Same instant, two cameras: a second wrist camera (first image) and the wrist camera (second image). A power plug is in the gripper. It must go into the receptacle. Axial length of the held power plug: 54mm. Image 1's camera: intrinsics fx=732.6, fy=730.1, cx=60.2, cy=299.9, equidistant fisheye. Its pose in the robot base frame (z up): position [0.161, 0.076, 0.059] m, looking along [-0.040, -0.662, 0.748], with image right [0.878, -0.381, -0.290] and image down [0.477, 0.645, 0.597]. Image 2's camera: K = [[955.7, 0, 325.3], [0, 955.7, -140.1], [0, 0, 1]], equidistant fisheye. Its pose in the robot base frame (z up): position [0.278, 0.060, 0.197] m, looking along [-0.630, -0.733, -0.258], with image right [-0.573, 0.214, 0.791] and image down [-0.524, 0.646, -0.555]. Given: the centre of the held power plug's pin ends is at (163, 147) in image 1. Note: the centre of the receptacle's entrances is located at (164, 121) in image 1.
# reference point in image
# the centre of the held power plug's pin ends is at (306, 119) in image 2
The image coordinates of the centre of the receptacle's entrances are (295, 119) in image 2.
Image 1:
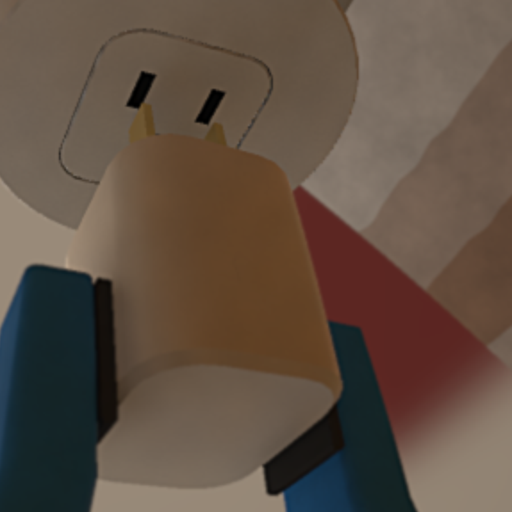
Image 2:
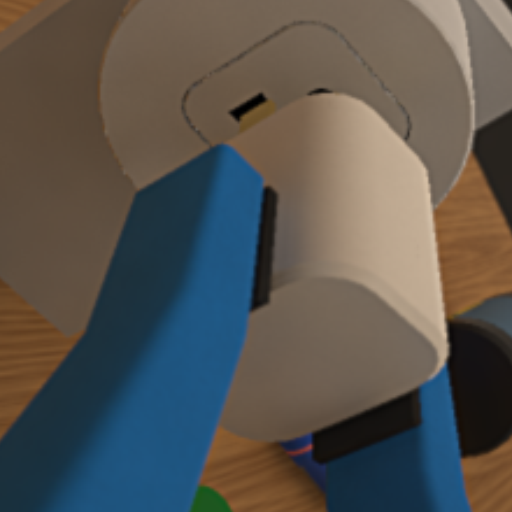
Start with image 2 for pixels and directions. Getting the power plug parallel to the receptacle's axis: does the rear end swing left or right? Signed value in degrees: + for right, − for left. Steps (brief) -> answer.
Leading end at (306, 119)
50 mm back along its center line: (295, 346)
If it were straight, that would be at (268, 337)
The difference has a component of 27.4 px right
At about 7.92 px/mm, that's 27.4 / 7.92 = 3.5 mm
Its rear end leans asin(3.5 / 50) = 4° that way, so its leading end points left
Answer: -4

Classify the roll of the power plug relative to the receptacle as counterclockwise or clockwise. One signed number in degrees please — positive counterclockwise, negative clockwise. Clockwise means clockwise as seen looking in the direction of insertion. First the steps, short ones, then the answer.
Across its leading end, its midline runs from (268, 141) to (344, 95)
Matched to the receptacle, that would run from (268, 141) to (344, 95)
So it's rolled about 0°
Answer: 0

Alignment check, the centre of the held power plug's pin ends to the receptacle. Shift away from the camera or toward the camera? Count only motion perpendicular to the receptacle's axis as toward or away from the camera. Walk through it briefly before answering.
Image 2: leading end at (306, 119), receptacle at (295, 119)
Image 1: leading end at (163, 147), receptacle at (164, 121)
Let g be the gap along the axis, d the offset away from image 2's camera, and s the offset to the right in image 2
s ≈ 1.8 mm
In image 2 it looks -0.3 mm out along the axis: 0.58 g + 0.82 d - 0.01 s = -0.3
In image 1 it looks 4.2 mm out along the axis: 0.65 g - 0.75 d + 0.12 s = 4.2
Solving: g = 3.2 mm, d = -2.6 mm
Answer: away

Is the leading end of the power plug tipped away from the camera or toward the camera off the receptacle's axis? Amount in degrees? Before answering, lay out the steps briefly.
If it were straight, the power plug would be seen about 35° from end-on
It's seen about 37° from end-on
Its rear end leans 37 - 35 = 2° away from the camera, so its leading end points toward the camera
Answer: 2 degrees toward

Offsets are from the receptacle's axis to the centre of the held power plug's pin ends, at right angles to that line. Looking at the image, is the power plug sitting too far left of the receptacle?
No

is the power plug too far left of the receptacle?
no

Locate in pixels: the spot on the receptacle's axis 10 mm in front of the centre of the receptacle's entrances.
(288, 153)

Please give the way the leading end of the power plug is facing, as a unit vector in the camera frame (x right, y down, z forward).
[0.01, -0.36, 0.93]

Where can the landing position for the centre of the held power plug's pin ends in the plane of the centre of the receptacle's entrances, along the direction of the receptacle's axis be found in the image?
(307, 108)

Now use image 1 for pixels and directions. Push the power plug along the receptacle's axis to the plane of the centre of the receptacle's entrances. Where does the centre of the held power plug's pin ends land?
(160, 135)
